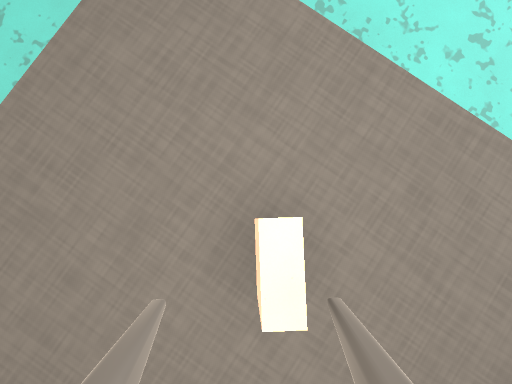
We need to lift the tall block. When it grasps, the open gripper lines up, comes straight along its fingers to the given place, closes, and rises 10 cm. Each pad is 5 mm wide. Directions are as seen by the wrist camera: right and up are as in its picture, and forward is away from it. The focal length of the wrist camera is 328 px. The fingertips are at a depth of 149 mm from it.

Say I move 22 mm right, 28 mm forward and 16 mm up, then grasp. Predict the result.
It's held firmly, and lifts cleanly.

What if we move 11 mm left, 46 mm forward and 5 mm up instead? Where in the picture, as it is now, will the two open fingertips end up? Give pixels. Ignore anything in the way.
(168, 268) and (291, 267)

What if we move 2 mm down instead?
(165, 306) and (327, 304)

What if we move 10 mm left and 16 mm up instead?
(143, 266) and (305, 265)

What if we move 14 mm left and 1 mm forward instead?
(134, 302) and (295, 301)

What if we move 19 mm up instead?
(165, 260) and (327, 259)
